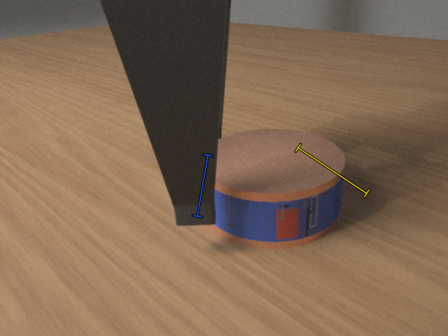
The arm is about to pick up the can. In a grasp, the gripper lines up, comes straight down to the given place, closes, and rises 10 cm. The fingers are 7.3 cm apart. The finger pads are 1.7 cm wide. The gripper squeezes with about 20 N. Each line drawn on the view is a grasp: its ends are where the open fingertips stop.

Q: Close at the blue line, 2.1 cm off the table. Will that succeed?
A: No
